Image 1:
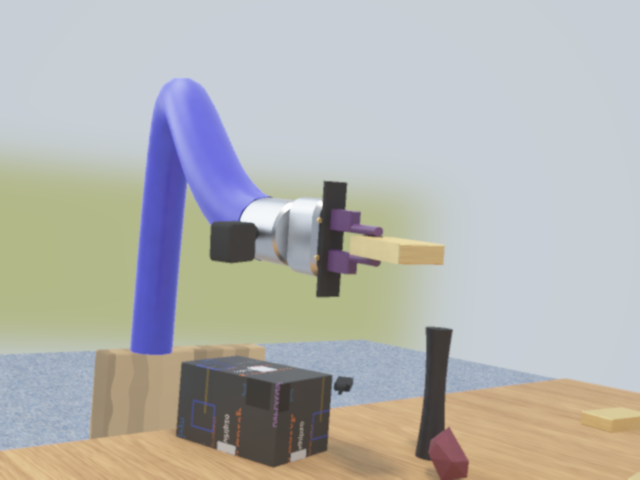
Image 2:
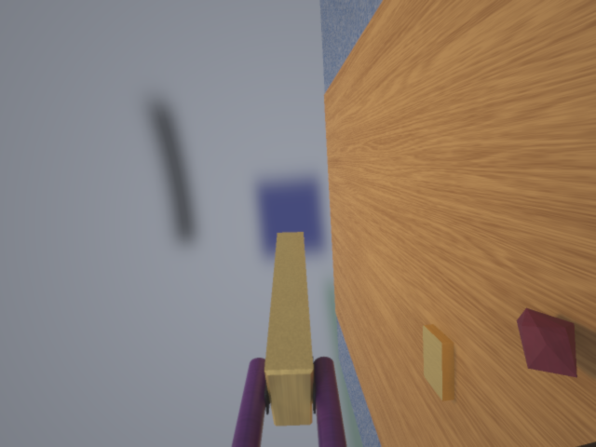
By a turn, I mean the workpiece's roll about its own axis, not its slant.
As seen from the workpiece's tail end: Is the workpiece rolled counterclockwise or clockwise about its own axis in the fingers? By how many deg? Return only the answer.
0°
